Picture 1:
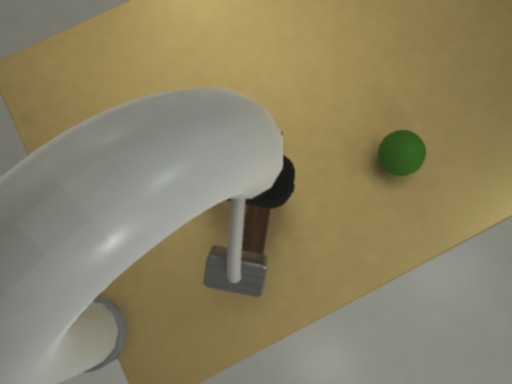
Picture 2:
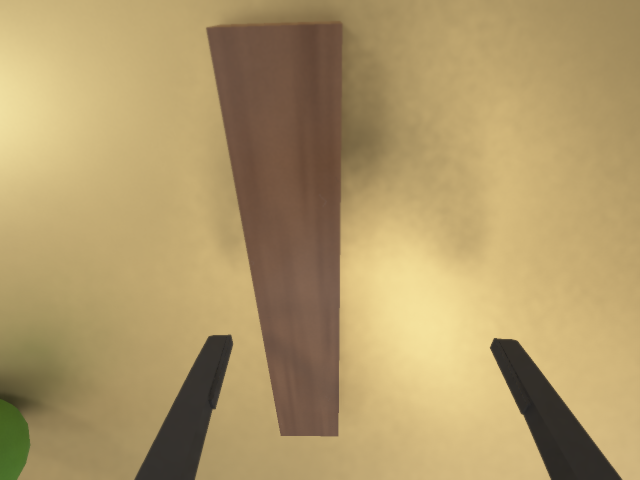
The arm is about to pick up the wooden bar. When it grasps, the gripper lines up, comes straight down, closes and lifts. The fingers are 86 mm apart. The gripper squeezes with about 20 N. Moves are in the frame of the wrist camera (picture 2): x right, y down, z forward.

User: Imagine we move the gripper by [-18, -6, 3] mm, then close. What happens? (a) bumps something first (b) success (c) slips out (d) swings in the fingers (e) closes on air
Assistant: e

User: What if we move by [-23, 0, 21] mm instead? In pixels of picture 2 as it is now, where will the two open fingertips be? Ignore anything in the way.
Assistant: [187, 323] and [406, 326]

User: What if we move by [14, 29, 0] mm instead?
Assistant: [275, 424] and [534, 429]

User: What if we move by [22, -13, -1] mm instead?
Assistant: [297, 300] and [558, 303]
